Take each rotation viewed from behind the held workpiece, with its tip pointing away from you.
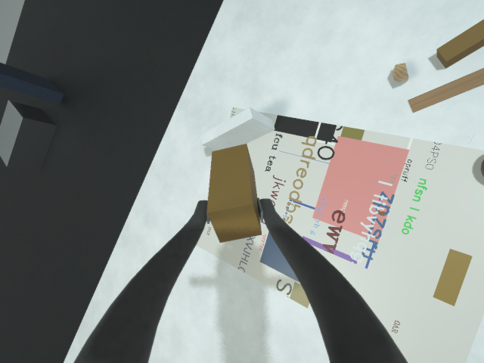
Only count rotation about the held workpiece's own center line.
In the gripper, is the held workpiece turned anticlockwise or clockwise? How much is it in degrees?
13° anticlockwise
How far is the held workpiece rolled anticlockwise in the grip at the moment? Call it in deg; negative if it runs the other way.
13
